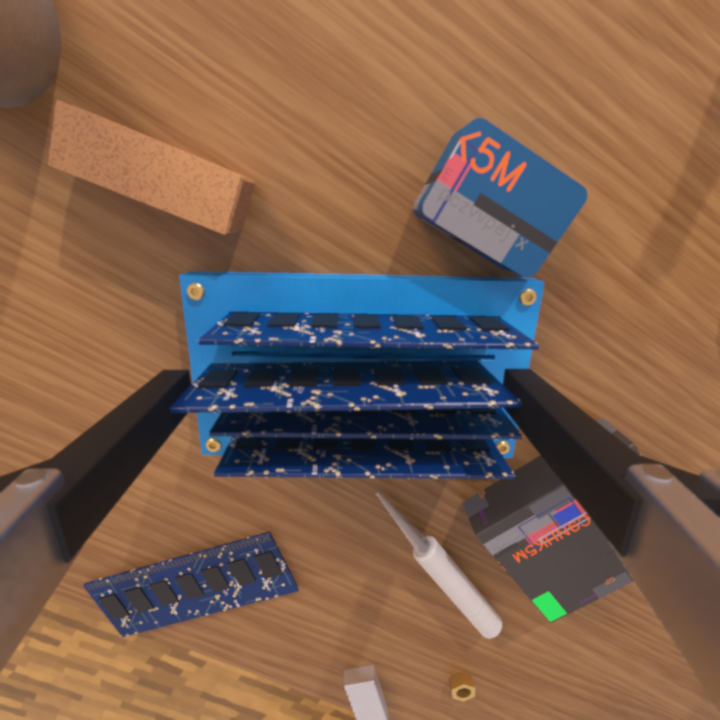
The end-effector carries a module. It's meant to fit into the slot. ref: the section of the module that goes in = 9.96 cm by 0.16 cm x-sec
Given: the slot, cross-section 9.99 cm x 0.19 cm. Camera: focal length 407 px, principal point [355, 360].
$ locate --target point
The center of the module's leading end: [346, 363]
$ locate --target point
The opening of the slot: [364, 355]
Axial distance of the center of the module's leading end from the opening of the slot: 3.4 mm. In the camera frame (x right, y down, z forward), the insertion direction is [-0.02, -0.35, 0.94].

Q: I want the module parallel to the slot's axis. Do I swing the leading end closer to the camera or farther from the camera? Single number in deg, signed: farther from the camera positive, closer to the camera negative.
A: -2

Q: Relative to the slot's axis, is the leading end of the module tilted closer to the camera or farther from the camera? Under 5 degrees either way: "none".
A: none

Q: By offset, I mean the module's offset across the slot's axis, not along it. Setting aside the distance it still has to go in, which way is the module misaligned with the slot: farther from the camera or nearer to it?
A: Farther

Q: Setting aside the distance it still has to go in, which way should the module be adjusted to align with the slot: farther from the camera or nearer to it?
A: Nearer

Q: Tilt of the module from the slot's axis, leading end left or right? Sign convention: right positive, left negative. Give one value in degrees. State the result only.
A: -2

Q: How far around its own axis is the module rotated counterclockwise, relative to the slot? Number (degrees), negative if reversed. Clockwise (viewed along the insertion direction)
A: +1

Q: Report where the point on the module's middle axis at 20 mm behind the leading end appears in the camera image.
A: [347, 383]

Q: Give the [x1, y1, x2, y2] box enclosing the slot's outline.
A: [238, 351, 488, 360]

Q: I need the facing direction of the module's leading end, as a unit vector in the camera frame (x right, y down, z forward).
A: [-0.04, -0.31, 0.95]

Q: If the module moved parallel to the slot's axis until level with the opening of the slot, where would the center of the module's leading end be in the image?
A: [346, 360]

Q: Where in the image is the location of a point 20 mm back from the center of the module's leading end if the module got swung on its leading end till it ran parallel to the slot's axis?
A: [345, 384]

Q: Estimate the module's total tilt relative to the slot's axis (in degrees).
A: 2
